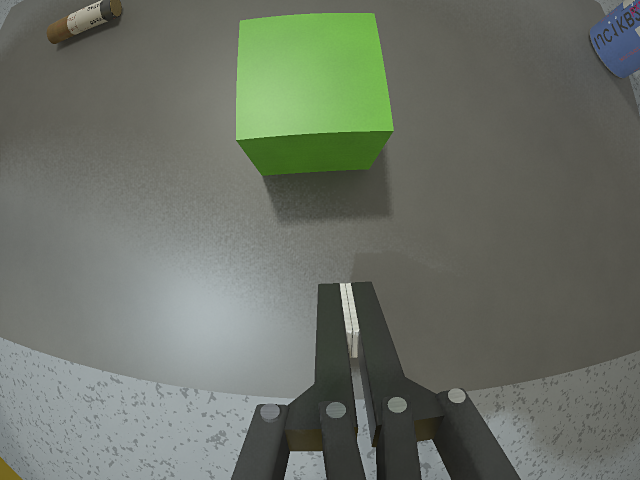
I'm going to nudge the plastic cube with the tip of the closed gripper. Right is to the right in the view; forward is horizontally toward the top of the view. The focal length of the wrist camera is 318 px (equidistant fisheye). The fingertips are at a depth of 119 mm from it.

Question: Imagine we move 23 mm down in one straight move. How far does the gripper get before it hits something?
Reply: All the way

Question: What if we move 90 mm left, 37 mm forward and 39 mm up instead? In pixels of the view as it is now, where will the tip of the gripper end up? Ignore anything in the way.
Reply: (71, 189)

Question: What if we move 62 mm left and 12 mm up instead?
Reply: (176, 297)

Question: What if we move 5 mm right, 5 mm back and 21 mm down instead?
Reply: (351, 300)
